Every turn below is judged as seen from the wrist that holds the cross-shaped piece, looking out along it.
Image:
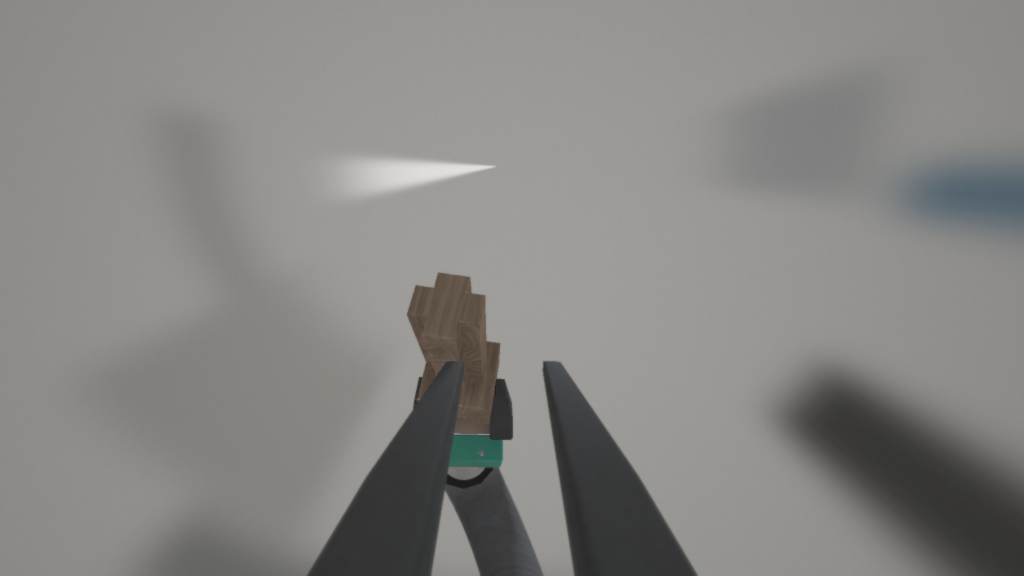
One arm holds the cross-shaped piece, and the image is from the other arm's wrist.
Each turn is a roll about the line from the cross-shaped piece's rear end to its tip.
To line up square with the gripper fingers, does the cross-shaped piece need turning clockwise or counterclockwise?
Clockwise
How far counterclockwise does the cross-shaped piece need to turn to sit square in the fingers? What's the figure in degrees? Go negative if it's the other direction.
-8
